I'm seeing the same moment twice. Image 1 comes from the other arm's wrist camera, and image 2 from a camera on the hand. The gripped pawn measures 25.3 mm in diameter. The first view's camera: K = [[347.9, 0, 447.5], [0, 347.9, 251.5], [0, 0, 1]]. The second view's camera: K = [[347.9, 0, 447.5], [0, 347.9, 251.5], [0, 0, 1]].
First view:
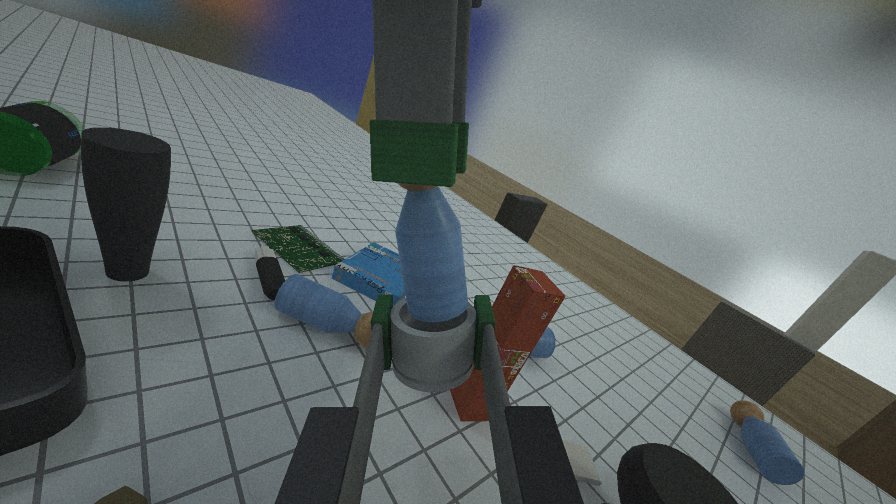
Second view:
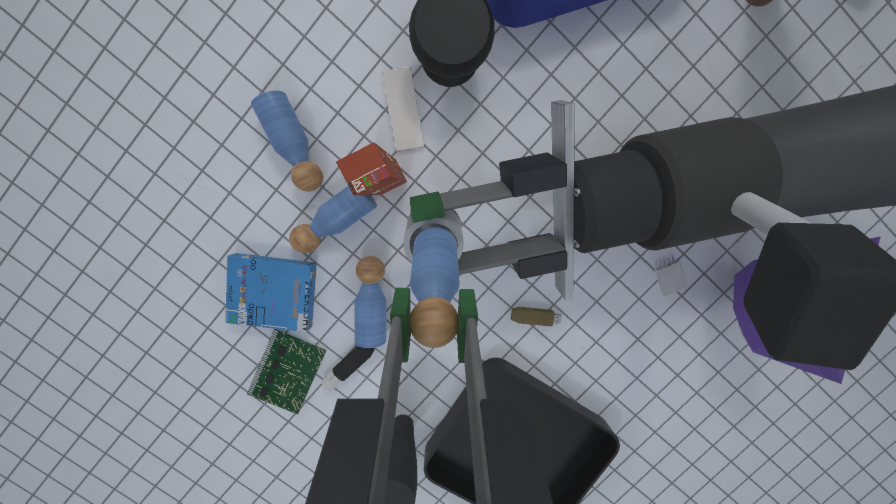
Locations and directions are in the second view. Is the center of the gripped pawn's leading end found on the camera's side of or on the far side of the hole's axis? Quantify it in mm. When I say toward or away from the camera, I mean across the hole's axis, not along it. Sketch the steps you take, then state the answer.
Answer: The second view: leading end at (435, 245), hole at (433, 245)
The first view: leading end at (438, 306), hole at (433, 312)
Let g be the gap along the axis, d the offset away from the second view's camera, and s the offset to the right in the second view
s ≈ 1.1 mm
In the second view it looks -0.2 mm out along the axis: 0.47 g + 0.88 d - 0.01 s = -0.2
In the first view it looks 2.3 mm out along the axis: 0.86 g + 0.11 d - 0.51 s = 2.3
Solving: g = 3.6 mm, d = -2.1 mm
So: 2.1 mm to the camera's side

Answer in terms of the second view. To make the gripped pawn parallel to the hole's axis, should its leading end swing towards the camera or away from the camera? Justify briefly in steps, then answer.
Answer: Leading end at (435, 245)
50 mm back along its center line: (434, 306)
If it were straight, that would be at (434, 295)
The difference has a component of 11.2 px away from the camera
At about 1.7 px/mm, that's 11.2 / 1.7 = 6.6 mm
Its rear end leans asin(6.6 / 50) = 8° that way, so its leading end points towards the camera
So: away

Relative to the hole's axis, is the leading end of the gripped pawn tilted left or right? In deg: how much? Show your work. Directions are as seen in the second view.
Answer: Leading end at (435, 245)
50 mm back along its center line: (434, 306)
If it were straight, that would be at (434, 295)
The difference has a component of 0.4 px right
At about 2.12 px/mm, that's 0.4 / 2.12 = 0.2 mm
Its rear end leans asin(0.2 / 50) = 0° that way
So: 0°

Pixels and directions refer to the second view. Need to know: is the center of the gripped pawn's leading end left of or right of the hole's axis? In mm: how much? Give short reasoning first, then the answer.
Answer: Leading end at (435, 245), hole at (433, 245)
Gap along the axis ≈ 3.6 mm
Pushed straight in, it lands at (435, 242)
Its miss has a component of 1.9 px right
Scale that way ≈ 1.66 px/mm
Offset = 1.9 / 1.66 = 1.1 mm
So: 1.1 mm right
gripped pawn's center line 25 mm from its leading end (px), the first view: (431, 251)
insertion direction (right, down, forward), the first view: [-0.03, 0.93, 0.36]
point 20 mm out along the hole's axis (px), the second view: (433, 262)
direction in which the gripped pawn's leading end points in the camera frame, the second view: [-0.02, -0.60, 0.80]
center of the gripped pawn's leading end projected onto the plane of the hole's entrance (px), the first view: (438, 314)

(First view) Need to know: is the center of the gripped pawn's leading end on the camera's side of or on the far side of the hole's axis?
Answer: camera's side

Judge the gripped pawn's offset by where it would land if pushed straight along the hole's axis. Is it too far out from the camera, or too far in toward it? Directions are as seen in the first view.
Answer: Too far in toward the camera, 1.6 mm.

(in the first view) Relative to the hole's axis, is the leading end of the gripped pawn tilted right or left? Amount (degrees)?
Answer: 7° right
